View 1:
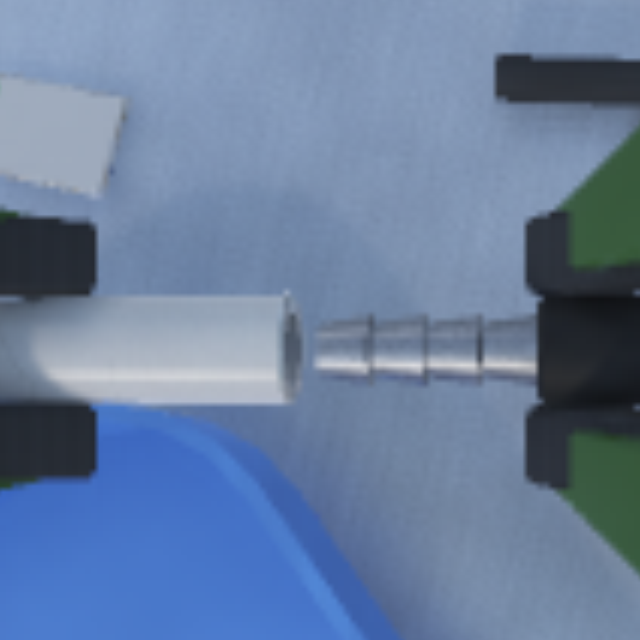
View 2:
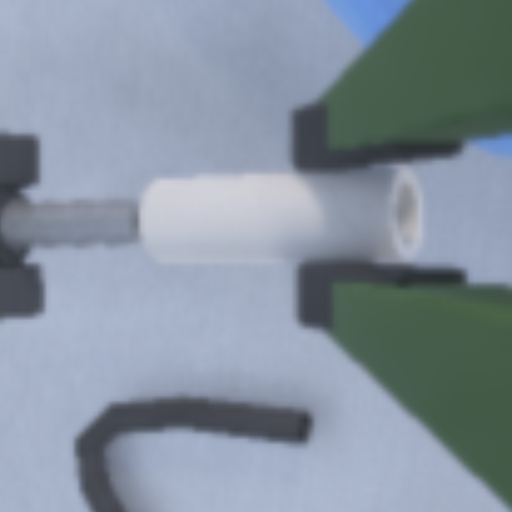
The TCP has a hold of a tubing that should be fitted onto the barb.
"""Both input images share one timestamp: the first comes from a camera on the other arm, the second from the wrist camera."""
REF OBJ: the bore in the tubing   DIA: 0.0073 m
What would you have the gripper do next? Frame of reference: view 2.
It's lined up and straight, so slide it straight on.
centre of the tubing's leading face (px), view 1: x=292, y=349
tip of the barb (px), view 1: x=321, y=350
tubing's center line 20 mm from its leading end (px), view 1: x=102, y=349
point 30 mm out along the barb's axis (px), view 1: x=38, y=350
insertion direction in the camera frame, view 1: [0.97, 0.00, -0.23]
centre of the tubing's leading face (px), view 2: x=160, y=221
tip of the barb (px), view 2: x=142, y=221
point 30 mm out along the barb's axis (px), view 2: x=353, y=215
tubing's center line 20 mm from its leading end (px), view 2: x=299, y=217
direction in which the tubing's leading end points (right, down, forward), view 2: [-0.83, 0.02, 0.56]
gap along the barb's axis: 2.9 mm
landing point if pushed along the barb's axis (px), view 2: x=142, y=222
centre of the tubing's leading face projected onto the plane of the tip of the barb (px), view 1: x=321, y=349

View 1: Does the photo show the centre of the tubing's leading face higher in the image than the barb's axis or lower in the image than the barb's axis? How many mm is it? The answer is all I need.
higher, 0.1 mm
